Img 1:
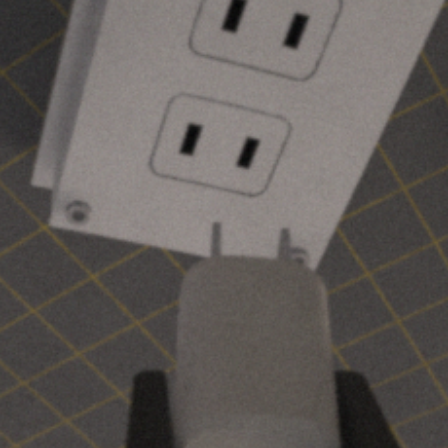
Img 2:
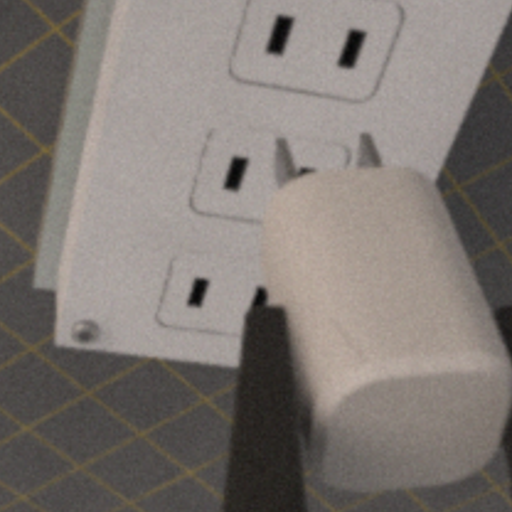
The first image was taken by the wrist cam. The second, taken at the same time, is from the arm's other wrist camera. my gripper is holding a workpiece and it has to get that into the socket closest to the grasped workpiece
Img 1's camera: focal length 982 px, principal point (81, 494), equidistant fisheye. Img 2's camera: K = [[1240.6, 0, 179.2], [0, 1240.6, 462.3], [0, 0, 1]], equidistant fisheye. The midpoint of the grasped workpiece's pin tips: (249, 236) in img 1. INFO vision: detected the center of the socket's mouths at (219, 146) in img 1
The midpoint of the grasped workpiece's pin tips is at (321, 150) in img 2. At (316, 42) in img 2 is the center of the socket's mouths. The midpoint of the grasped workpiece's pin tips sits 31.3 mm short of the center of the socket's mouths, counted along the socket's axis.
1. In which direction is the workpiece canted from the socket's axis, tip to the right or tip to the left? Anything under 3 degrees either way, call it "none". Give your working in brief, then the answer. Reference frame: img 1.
Tip at (249, 236)
30 mm back along its center line: (252, 348)
If it were straight, that would be at (266, 346)
The difference has a component of 14.6 px to the left
At about 6.01 px/mm, that's 14.6 / 6.01 = 2.4 mm
Its back end leans asin(2.4 / 30) = 5° that way, so its tip points to the right
Answer: right

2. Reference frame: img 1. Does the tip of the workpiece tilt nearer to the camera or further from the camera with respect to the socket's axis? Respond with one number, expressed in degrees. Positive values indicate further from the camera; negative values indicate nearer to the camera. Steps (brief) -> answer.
If it were straight, the workpiece would be seen about 38° from end-on
It's seen about 38° from end-on
Its back end leans 38 - 38 = 0°
Answer: 0

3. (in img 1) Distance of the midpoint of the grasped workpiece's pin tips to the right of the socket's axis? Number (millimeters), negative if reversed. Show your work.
Tip at (249, 236), socket at (219, 146)
Gap along the axis ≈ 31.3 mm
Pushed straight in, it lands at (234, 148)
Its miss has a component of 14.2 px to the right
Scale that way ≈ 4.72 px/mm
Offset = 14.2 / 4.72 = 3.0 mm
Answer: 3.0

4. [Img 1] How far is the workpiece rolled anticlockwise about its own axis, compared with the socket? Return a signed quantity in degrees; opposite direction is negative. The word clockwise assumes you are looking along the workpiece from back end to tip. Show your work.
Across its tip, its midline runs from (211, 233) to (286, 240)
Matched to the socket, that would run from (213, 227) to (284, 246)
So it's rolled about 13° anticlockwise
Answer: 13
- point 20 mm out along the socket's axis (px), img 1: (227, 200)
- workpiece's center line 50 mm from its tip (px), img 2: (403, 394)
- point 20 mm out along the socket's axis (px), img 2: (332, 109)
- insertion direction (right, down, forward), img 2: [-0.04, -0.78, 0.63]
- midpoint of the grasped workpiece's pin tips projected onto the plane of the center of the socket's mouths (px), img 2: (297, 40)

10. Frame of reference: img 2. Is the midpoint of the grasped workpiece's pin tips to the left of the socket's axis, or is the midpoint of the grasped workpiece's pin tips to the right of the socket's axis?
left

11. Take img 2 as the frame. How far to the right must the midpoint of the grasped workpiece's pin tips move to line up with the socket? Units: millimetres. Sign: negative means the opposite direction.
3.0
